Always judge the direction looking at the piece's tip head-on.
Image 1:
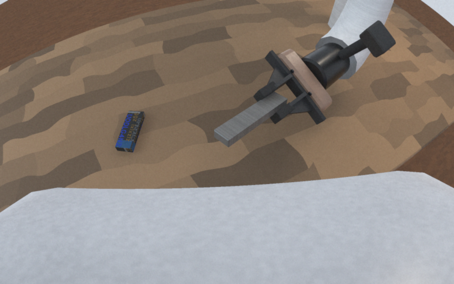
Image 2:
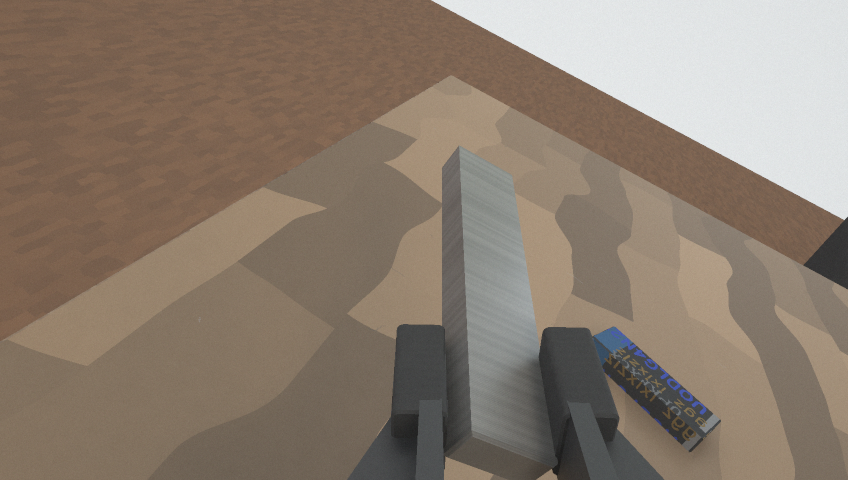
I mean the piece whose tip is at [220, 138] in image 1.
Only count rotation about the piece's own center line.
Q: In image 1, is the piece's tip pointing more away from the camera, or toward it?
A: toward
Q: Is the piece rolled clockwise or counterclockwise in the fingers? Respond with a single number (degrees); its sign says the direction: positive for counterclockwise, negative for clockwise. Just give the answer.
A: 31
